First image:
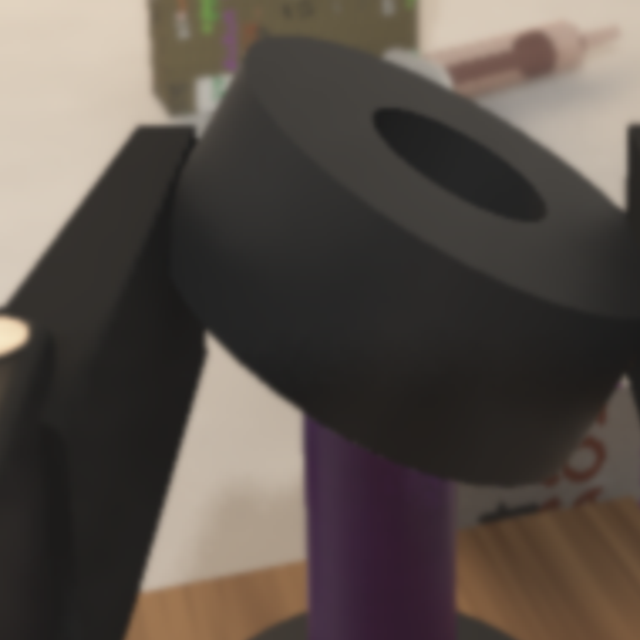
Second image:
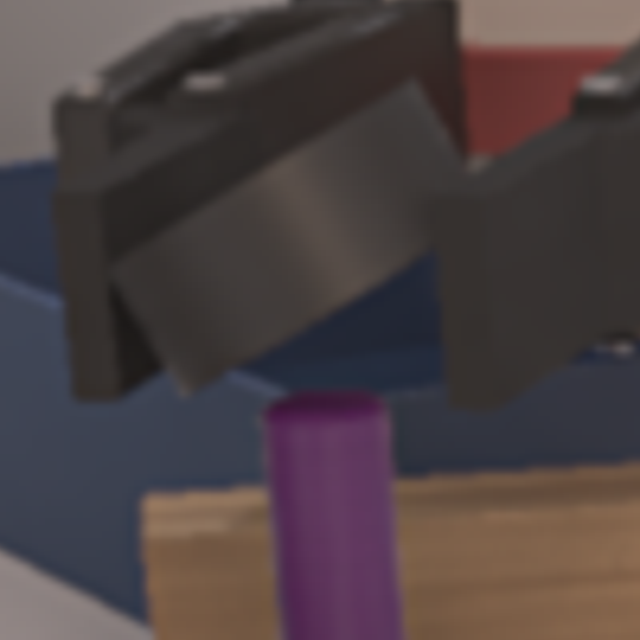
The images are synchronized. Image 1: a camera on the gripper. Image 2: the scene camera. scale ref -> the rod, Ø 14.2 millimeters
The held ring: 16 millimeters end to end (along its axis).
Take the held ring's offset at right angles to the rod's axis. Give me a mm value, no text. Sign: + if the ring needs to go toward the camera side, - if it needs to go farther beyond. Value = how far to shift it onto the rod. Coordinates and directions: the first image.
-5.5
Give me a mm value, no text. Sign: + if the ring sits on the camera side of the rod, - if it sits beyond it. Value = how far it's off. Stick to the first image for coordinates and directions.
5.5
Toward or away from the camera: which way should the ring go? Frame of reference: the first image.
Away from the camera
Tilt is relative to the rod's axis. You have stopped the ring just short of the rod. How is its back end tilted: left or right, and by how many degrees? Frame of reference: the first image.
Right, 29°
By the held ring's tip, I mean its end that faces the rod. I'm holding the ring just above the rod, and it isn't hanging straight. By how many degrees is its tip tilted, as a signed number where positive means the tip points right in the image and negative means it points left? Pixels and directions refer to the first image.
-29°
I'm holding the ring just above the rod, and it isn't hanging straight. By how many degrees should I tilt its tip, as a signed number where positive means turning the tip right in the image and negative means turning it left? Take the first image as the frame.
29°
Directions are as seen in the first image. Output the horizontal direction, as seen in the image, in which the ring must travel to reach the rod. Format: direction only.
right
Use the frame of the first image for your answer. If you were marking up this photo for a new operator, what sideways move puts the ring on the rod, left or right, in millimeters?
Right, 0.7 mm
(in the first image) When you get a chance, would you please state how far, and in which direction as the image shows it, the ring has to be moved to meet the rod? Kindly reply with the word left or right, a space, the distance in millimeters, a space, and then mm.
right 0.7 mm
